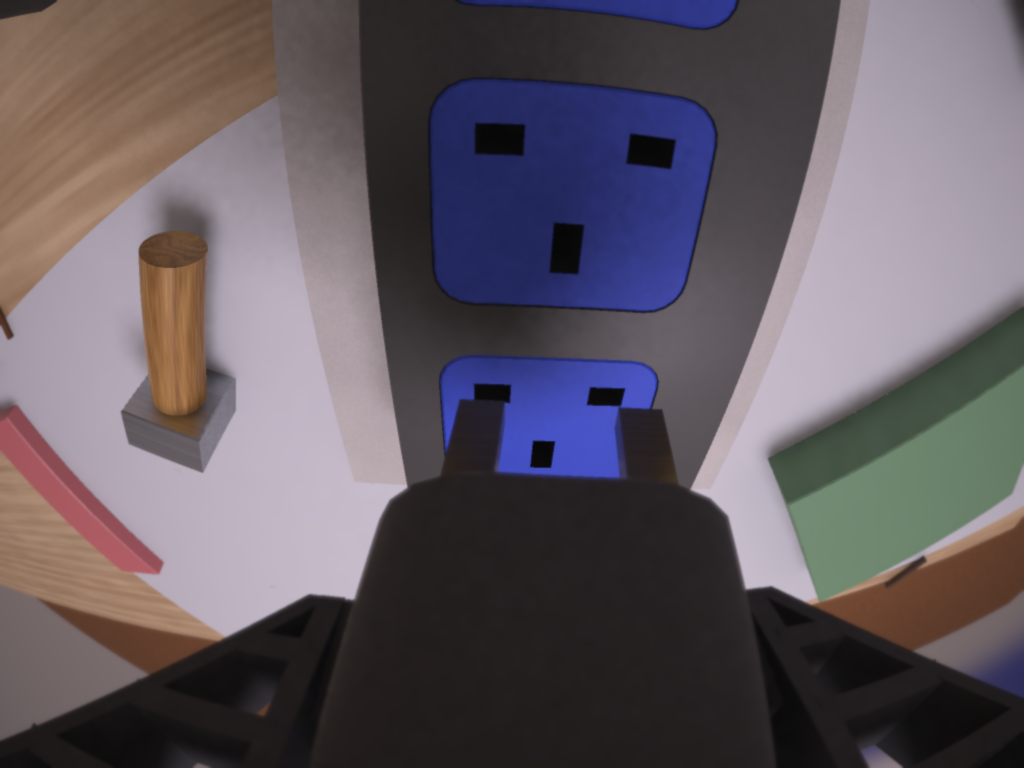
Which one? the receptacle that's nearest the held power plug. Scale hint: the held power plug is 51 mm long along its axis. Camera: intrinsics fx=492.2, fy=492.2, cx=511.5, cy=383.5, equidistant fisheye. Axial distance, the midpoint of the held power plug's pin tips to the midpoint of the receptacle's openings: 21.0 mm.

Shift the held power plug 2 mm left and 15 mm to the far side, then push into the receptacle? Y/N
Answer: No. Tilt the held power plug's tail end 4° right and 3° to the far side, pivoting on its tip. Turn it 2° clockwise, as seen from its tail end. Then make that move, and push it straight in.
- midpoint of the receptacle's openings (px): x=545, y=430
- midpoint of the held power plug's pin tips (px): x=556, y=459
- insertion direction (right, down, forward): [0.00, -0.64, 0.77]
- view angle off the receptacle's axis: 45°
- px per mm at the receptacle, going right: 4.9
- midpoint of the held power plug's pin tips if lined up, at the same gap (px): x=551, y=514
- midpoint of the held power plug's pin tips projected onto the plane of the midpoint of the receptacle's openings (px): x=549, y=374
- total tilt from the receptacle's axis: 5°
